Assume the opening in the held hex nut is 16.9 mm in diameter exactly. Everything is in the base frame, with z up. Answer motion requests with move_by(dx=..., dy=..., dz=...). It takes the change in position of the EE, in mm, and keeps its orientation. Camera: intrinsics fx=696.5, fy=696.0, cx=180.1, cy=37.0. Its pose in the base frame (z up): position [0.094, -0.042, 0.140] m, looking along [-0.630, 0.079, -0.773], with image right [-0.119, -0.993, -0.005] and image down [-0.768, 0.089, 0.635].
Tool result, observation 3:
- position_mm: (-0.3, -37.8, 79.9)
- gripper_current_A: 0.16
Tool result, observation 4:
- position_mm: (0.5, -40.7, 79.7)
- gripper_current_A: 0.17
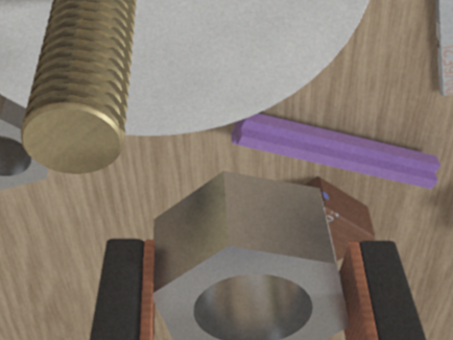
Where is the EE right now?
(0.5, -40.7, 79.7)

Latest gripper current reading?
0.17 A

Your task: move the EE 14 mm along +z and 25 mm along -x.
move_by(dx=-25.0, dy=0.0, dz=14.0)

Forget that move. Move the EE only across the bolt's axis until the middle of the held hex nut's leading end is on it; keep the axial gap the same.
move_by(dx=17.7, dy=24.7, dz=0.0)
